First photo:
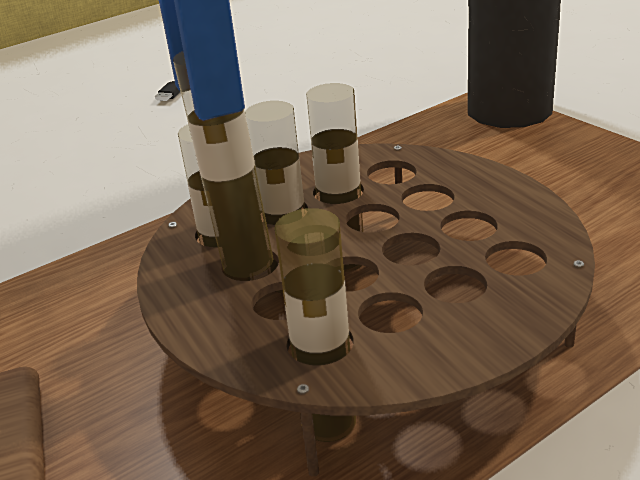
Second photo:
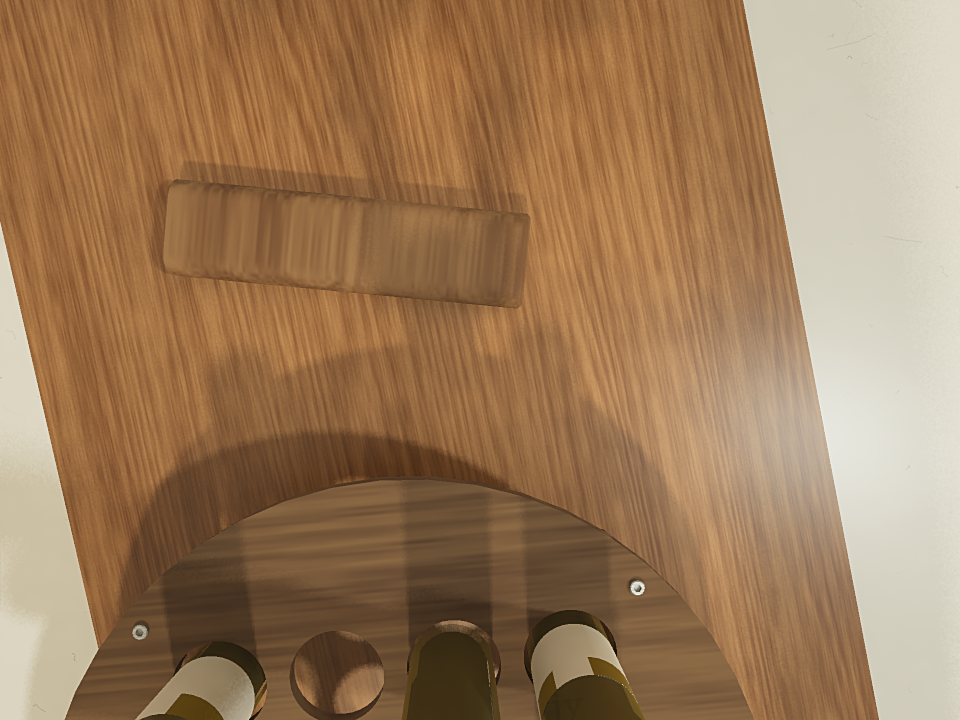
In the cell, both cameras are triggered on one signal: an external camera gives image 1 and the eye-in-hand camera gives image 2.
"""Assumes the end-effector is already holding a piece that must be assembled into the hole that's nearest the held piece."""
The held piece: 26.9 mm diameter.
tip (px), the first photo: x=248, y=264
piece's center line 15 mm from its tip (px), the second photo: x=451, y=689
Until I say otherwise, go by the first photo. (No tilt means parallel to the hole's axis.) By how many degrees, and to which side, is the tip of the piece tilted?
2° to the right
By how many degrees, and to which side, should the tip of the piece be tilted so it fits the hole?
2° to the left
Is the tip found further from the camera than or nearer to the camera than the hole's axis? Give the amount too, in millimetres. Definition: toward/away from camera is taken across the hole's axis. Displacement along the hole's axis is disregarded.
1 mm nearer
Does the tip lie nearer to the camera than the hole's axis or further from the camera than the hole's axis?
nearer
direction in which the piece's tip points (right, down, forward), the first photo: [0.13, 0.83, 0.54]
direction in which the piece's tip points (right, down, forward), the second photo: [-0.04, 0.01, 1.00]
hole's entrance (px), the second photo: x=454, y=666
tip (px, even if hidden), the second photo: x=451, y=664
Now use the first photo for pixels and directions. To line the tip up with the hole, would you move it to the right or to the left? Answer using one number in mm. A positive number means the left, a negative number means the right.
-1
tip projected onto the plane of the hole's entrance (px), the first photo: x=248, y=265
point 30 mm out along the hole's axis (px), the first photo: x=242, y=215
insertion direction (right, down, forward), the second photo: [-0.02, -0.03, 1.00]
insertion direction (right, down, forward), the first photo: [0.08, 0.83, 0.55]
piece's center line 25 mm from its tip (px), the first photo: x=239, y=223
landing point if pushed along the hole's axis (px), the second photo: x=451, y=663
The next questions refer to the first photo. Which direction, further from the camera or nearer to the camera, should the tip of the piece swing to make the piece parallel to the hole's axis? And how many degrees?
1 degree further
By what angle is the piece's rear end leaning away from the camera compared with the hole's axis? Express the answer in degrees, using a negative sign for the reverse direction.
+1
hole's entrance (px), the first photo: x=250, y=263
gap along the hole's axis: 1 mm
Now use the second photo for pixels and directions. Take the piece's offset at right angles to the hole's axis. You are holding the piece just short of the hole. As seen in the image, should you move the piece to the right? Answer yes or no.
Yes
